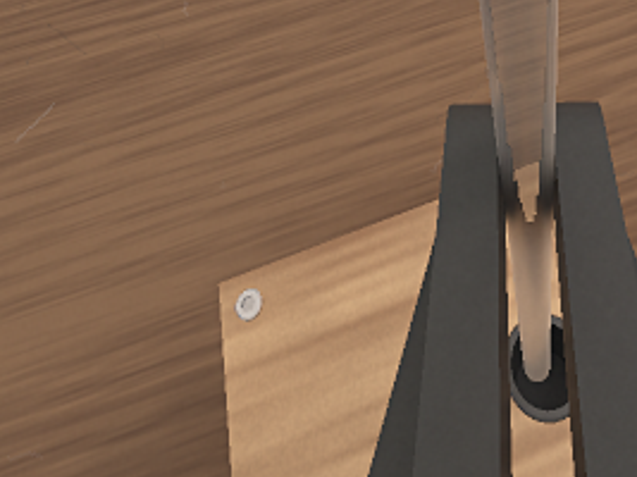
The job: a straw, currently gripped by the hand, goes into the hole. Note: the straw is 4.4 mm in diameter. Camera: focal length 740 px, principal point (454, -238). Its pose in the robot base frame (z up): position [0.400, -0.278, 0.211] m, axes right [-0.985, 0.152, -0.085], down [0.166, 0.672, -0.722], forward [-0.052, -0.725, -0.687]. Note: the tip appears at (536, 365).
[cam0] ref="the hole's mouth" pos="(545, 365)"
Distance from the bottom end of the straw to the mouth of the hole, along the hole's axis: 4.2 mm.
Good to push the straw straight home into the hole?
Yes. It's lined up and straight, so push it straight in.
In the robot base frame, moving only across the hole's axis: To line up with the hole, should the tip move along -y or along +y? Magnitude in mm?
0.3 mm -y
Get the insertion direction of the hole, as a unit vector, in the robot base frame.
[0.00, 0.00, -1.00]
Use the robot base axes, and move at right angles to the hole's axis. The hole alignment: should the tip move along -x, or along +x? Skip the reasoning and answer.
-x
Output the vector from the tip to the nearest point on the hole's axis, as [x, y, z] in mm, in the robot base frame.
[-1.6, -0.3, 0.0]
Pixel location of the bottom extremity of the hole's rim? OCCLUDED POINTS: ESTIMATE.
(548, 410)
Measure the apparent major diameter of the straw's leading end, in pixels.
33
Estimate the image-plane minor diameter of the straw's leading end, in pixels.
25
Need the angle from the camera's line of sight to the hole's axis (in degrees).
7
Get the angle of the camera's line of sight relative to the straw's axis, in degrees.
7
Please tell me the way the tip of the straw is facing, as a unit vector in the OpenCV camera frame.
[0.08, 0.72, 0.69]
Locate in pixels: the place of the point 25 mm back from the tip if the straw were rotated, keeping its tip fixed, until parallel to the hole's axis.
(535, 337)
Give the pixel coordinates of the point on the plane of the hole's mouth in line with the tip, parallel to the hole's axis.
(536, 369)
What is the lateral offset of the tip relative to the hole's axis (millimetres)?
1.6
